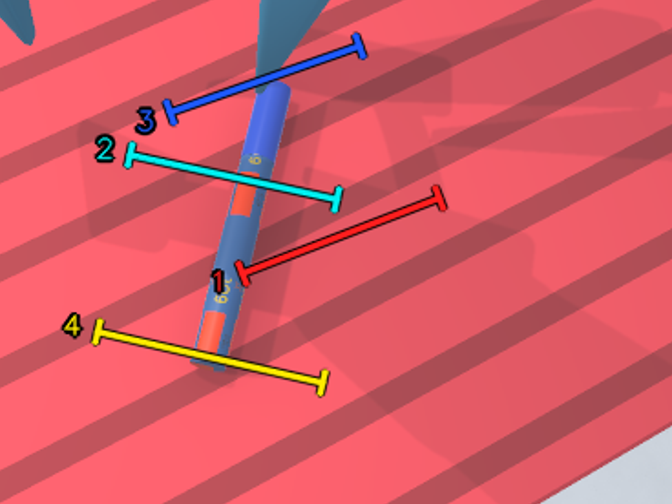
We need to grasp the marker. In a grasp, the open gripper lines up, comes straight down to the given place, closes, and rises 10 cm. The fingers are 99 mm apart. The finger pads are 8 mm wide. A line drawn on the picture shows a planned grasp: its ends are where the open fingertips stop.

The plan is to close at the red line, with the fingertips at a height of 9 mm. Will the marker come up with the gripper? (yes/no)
no
